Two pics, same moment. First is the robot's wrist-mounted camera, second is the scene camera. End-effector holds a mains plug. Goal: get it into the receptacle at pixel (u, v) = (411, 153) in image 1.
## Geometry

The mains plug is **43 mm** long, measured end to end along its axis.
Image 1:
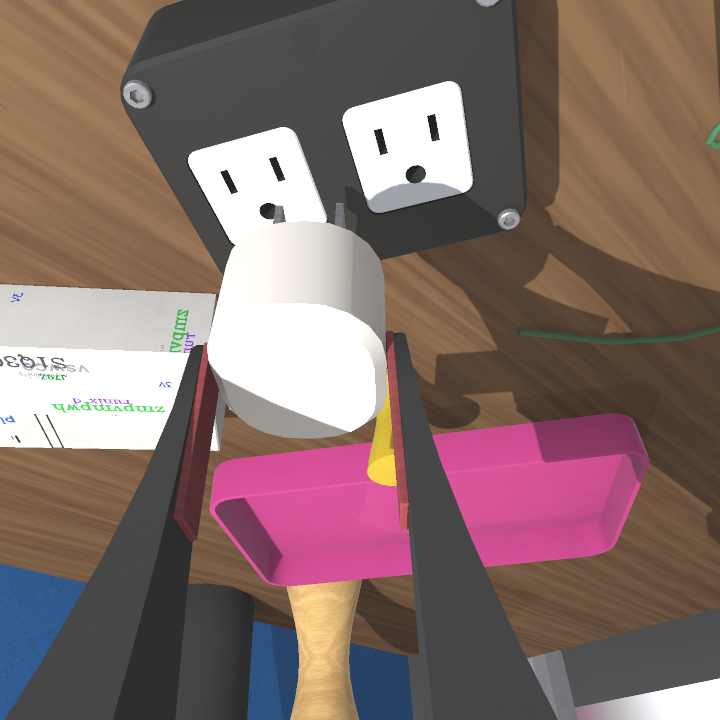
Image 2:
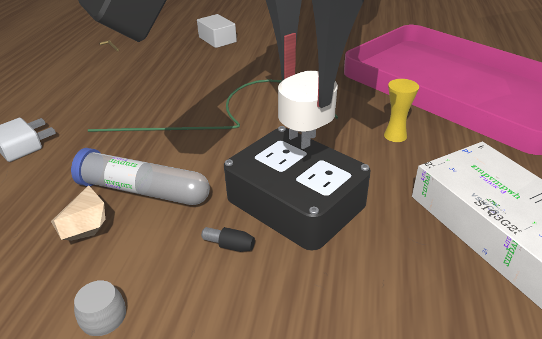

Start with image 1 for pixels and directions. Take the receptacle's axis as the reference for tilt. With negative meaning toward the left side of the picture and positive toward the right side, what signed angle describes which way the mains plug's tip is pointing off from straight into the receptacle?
+3°
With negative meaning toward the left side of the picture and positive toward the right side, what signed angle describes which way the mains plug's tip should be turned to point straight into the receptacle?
-3°
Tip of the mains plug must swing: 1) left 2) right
1
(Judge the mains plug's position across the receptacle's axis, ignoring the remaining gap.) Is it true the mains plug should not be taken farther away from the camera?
Yes
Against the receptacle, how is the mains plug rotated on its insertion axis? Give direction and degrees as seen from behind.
Clockwise 12°
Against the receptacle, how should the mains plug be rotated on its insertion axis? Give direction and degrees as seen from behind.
Anticlockwise 12°
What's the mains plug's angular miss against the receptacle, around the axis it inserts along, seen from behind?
12 degrees clockwise
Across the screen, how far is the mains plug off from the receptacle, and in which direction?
23.9 mm to the left
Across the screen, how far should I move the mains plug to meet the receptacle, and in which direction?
23.9 mm to the right
